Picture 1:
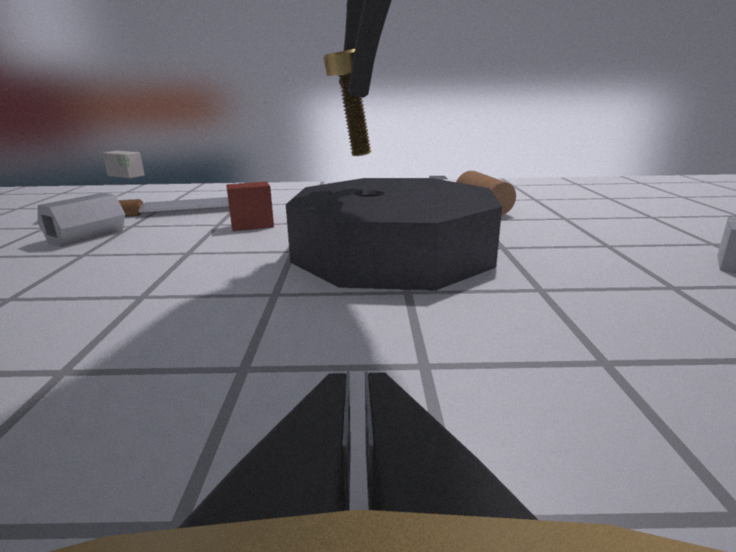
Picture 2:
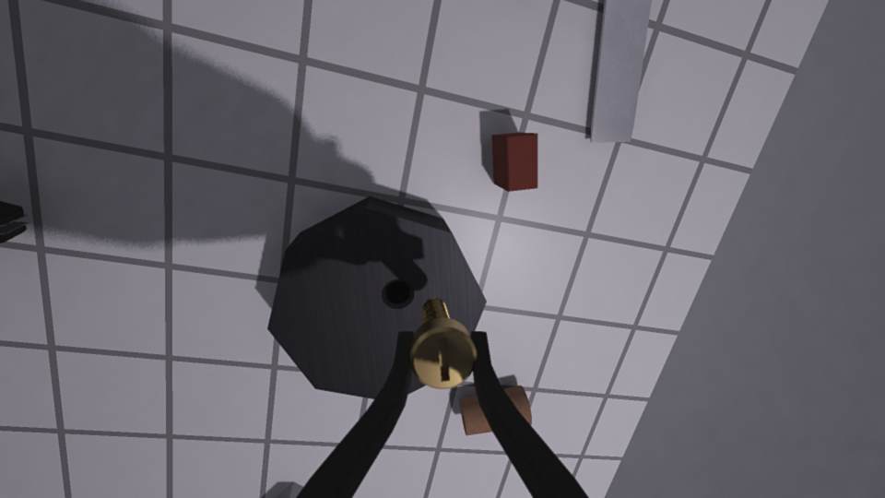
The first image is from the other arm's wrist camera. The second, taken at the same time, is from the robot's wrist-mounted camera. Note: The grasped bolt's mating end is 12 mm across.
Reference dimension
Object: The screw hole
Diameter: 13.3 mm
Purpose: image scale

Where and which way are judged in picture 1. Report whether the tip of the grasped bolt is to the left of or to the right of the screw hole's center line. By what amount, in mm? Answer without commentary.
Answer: left, 3.9 mm

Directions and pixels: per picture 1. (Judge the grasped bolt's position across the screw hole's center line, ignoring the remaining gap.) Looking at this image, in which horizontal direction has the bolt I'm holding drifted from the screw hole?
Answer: To the left.

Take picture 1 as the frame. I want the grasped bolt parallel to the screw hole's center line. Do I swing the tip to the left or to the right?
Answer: left

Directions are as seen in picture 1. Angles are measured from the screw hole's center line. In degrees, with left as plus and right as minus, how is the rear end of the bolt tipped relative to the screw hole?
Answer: +8°

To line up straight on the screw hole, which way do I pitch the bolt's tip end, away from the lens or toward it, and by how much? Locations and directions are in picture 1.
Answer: Toward the lens, 5°

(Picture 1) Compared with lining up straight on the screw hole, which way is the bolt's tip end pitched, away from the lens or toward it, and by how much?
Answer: Away from the lens, 5°

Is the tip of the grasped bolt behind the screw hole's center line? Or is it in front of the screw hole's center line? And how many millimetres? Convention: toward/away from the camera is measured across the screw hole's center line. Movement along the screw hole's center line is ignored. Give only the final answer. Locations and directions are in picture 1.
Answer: behind, 16.2 mm

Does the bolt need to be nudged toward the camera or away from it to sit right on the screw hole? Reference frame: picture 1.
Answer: Toward it
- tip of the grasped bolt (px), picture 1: (361, 153)
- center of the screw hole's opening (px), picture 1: (369, 193)
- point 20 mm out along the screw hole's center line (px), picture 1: (368, 156)
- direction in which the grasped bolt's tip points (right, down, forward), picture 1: [0.16, 0.88, 0.45]
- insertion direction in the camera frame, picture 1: [0.02, 0.93, 0.37]
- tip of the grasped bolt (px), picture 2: (433, 309)
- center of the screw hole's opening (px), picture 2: (398, 294)
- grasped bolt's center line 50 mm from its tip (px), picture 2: (443, 355)
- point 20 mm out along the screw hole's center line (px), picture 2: (399, 312)
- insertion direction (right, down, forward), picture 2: [-0.14, -0.32, 0.94]
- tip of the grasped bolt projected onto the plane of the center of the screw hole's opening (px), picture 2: (429, 291)
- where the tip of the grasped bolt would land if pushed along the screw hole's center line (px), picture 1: (362, 187)
